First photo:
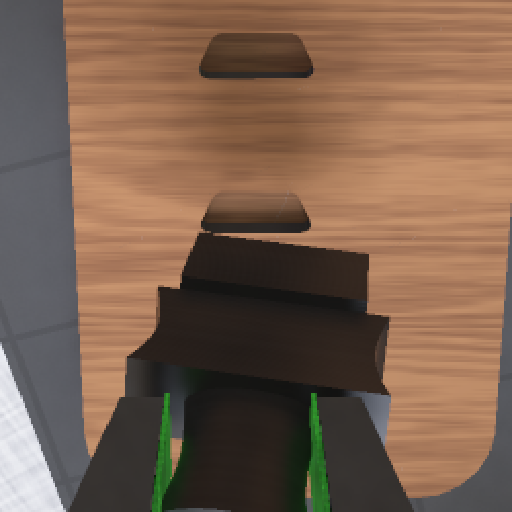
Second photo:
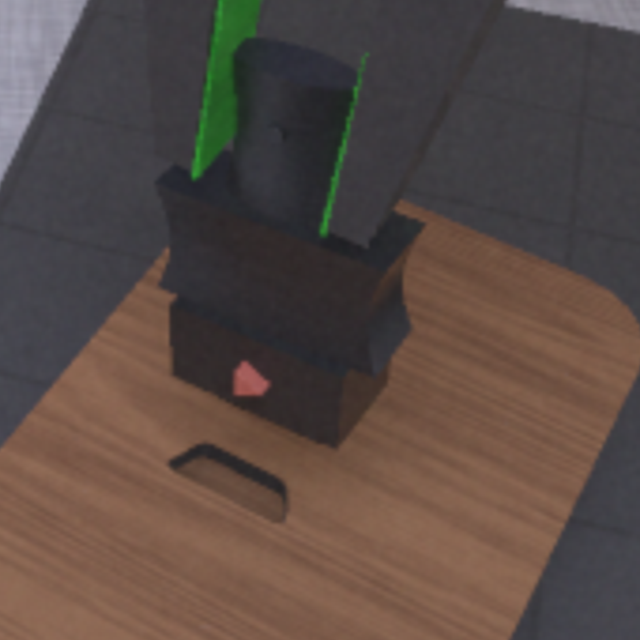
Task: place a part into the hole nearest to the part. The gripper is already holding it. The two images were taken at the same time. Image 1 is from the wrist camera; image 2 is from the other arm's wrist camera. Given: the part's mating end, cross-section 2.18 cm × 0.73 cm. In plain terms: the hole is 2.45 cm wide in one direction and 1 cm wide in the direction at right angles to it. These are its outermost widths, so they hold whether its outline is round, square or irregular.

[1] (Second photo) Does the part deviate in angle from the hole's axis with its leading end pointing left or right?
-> Right
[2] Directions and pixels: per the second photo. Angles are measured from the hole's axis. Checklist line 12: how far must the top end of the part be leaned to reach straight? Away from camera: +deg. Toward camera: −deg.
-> -2°
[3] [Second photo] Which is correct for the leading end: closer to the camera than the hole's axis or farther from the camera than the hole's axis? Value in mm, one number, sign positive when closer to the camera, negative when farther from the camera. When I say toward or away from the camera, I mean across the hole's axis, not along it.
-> 1
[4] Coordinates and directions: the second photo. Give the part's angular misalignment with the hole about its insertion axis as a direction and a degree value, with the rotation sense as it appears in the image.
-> clockwise 4 deg
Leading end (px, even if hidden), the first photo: (282, 267)
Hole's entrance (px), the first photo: (255, 212)
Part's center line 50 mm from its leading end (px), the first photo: (250, 430)
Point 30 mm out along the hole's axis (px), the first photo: (258, 281)
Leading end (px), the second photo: (277, 408)
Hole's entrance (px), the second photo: (234, 478)
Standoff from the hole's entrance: 24 mm
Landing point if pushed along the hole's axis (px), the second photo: (256, 490)
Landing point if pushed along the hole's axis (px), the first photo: (277, 212)
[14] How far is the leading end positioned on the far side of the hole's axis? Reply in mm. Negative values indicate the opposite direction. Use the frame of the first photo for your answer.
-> 0
